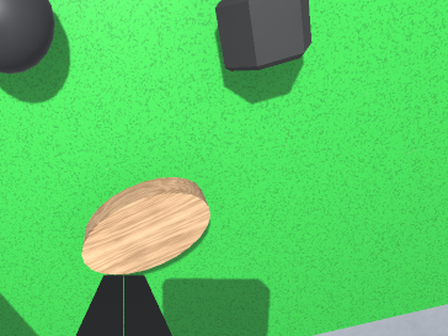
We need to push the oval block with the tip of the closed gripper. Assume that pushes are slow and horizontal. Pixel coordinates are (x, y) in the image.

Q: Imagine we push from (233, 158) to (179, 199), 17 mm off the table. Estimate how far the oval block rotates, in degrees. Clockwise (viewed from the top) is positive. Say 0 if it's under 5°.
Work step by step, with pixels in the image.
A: In the image, it goes mostly left.
The center of mass is at (143, 226).
The push's line passes through the center of mass.
Pushing left, through the center of mass, slides it with almost no turn.
Answer: 0
